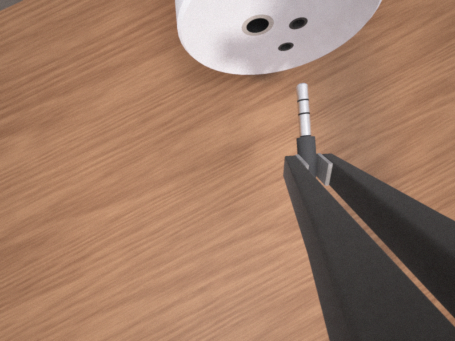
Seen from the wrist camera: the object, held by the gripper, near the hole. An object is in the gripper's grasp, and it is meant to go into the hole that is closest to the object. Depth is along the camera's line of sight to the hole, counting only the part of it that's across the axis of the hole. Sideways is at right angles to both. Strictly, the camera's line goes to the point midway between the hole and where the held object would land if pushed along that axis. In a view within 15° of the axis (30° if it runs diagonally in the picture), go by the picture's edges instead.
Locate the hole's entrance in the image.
[298, 23]
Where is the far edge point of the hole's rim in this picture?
[298, 27]
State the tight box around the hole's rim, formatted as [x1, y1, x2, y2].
[291, 19, 304, 27]
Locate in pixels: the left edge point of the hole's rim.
[291, 25]
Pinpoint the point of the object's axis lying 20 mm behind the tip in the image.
[304, 119]
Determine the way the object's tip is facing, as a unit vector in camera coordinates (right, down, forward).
[-0.06, -1.00, 0.02]
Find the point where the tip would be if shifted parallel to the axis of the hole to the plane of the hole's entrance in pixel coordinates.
[296, 24]
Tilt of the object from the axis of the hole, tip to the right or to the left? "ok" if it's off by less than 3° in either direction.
ok
